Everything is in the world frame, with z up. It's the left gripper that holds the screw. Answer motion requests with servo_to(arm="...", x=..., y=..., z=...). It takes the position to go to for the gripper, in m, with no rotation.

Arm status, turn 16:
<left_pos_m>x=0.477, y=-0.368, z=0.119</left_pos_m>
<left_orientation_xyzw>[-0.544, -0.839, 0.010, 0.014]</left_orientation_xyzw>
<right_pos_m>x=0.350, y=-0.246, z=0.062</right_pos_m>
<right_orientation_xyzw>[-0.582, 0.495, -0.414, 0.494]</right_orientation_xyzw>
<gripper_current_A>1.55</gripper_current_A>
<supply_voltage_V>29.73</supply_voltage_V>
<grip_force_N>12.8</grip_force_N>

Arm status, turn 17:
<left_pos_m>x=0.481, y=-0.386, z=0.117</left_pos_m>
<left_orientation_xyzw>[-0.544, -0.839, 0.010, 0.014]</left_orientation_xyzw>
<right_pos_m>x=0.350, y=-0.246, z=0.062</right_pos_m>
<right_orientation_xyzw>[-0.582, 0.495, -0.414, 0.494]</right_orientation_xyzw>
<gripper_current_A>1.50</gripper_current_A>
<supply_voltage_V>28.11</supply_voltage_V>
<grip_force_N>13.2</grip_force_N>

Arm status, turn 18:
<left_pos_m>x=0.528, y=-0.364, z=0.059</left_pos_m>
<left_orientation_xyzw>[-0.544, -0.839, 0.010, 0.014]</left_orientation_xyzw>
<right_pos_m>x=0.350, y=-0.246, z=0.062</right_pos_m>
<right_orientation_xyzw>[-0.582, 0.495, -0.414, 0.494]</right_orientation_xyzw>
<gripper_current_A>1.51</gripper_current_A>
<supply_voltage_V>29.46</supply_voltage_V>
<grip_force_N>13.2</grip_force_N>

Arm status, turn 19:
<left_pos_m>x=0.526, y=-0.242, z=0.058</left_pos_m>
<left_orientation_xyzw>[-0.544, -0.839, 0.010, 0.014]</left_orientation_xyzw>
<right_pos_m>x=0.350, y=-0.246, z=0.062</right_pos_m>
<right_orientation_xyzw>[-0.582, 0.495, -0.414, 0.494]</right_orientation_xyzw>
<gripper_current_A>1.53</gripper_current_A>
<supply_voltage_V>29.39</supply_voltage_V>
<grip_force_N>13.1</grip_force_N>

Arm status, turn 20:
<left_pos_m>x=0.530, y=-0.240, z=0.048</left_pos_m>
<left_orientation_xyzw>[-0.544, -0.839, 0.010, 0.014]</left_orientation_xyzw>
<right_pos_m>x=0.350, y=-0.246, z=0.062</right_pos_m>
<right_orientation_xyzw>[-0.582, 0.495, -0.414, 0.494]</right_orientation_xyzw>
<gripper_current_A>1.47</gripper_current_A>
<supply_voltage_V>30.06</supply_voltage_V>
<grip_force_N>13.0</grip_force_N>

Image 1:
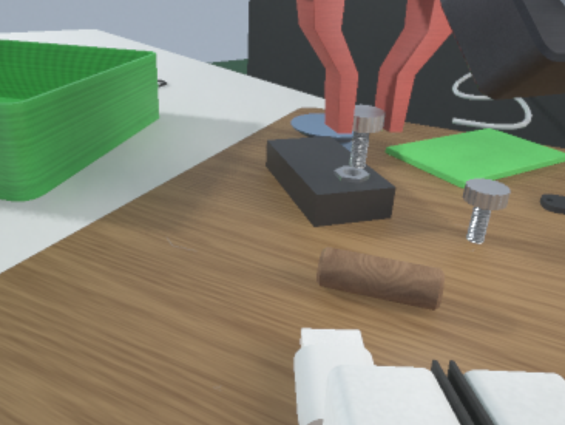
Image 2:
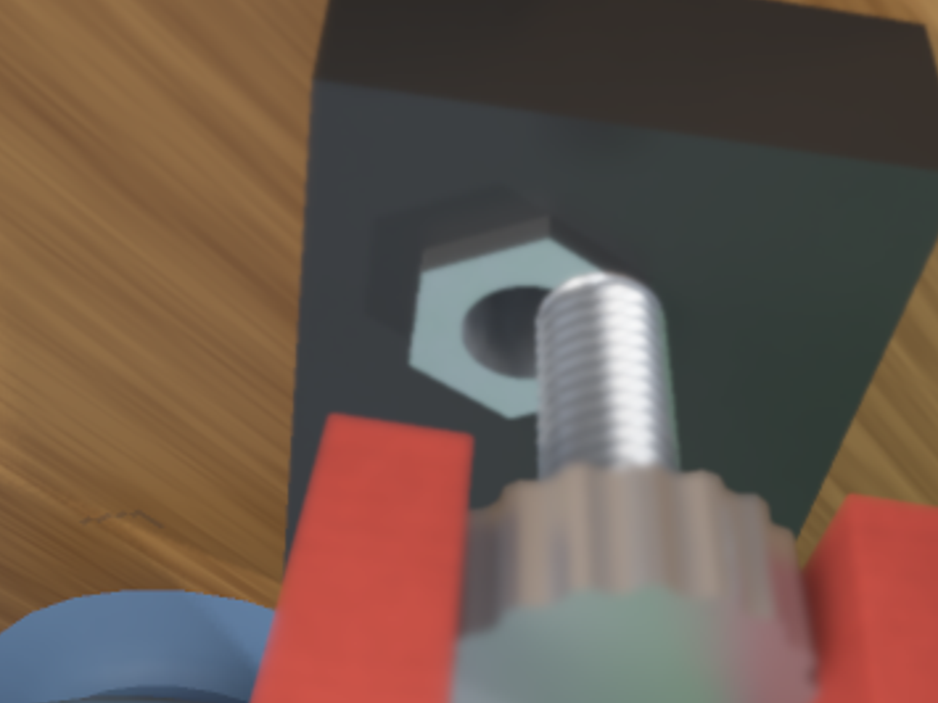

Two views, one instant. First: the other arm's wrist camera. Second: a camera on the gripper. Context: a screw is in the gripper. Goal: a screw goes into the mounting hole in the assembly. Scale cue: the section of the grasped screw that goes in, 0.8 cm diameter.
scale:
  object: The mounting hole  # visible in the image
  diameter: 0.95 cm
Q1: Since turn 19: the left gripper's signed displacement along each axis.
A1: x=0.004, y=0.002, z=-0.010
